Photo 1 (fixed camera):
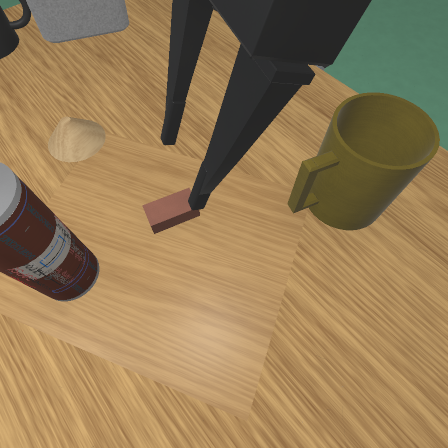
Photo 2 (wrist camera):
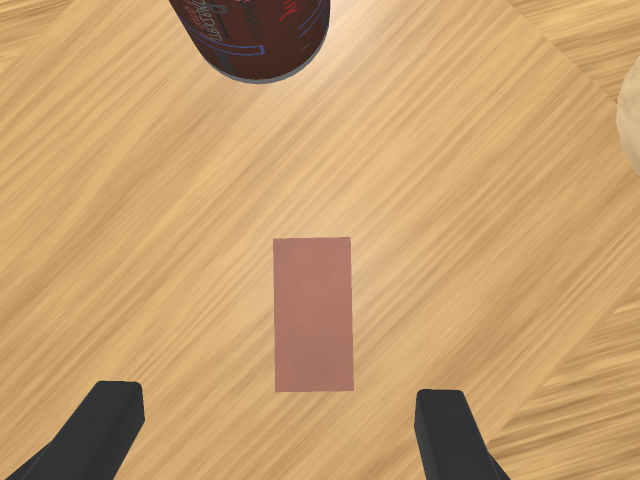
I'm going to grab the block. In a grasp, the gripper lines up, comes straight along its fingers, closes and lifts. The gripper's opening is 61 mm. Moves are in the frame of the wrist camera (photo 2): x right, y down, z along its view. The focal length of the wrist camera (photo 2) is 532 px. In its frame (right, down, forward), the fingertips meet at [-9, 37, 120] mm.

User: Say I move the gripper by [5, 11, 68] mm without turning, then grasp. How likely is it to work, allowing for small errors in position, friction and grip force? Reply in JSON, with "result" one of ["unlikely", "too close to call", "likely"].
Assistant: {"result": "likely"}

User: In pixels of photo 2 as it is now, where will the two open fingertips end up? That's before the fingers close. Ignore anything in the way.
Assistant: [221, 375] and [394, 379]

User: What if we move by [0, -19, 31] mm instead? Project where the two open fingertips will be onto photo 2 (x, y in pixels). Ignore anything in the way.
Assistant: [180, 302] and [395, 307]

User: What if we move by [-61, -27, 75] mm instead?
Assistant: [46, 267] and [212, 271]
